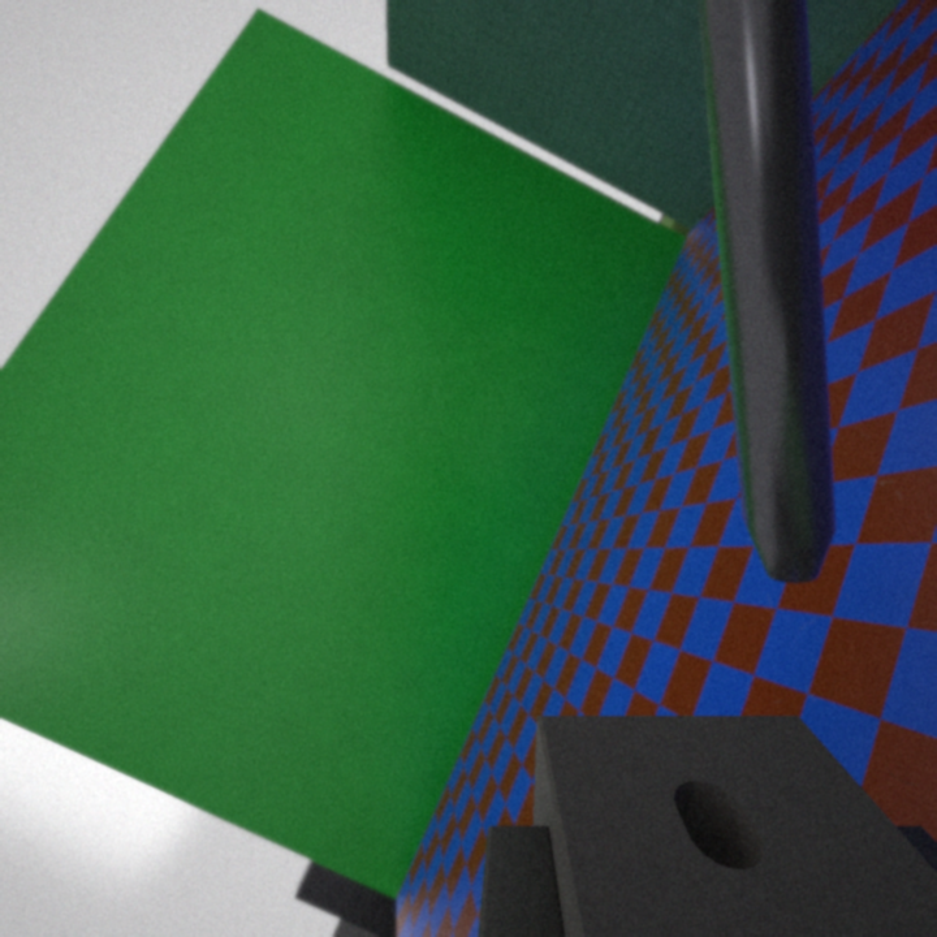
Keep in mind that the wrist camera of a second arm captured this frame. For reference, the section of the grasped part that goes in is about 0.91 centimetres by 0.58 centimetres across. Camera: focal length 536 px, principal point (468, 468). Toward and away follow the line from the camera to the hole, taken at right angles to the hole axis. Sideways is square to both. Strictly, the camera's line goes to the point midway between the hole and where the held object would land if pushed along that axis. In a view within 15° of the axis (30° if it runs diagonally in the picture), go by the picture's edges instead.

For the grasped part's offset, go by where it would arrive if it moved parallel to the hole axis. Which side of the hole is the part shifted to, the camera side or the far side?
The camera side, 4.0 mm.
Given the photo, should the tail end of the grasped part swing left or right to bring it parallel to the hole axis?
Right
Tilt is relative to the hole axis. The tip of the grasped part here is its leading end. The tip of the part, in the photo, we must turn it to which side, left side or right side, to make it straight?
left
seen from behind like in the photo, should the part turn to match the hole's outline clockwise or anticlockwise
anticlockwise
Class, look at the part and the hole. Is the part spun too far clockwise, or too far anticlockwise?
clockwise
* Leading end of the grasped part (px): (789, 569)
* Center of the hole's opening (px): (716, 821)
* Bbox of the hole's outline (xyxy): [673, 781, 763, 868]
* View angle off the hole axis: 47°
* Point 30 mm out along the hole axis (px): (752, 542)
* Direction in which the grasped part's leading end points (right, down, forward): [0.17, 0.97, 0.17]
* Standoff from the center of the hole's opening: 29.7 mm
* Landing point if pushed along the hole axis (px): (745, 867)
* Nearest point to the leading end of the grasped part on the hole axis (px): (751, 546)
